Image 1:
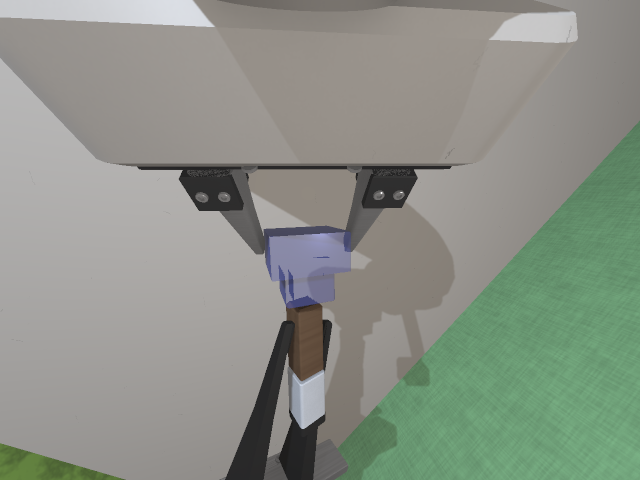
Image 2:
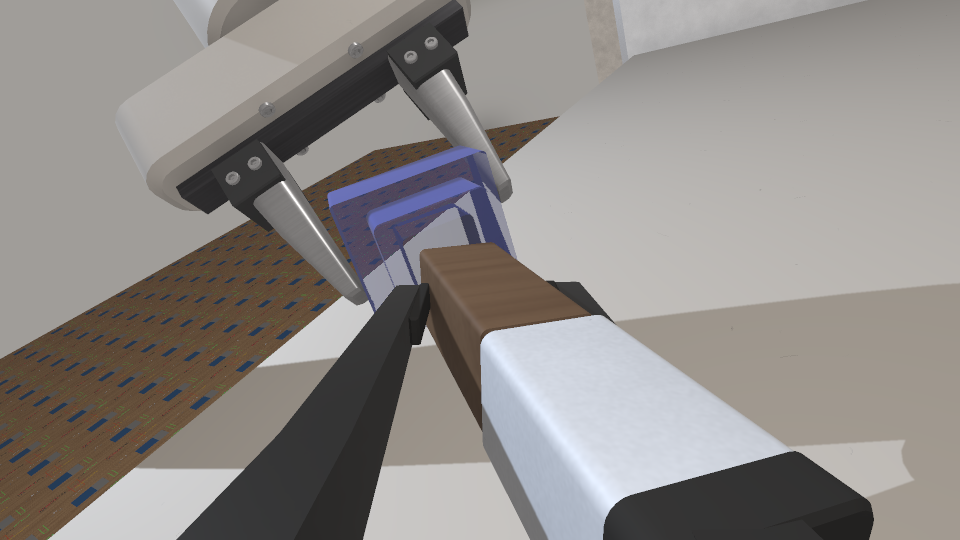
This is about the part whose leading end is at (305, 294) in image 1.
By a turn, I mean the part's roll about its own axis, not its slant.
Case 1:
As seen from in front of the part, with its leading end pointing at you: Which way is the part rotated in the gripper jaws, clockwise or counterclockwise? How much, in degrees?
Clockwise, 15 degrees
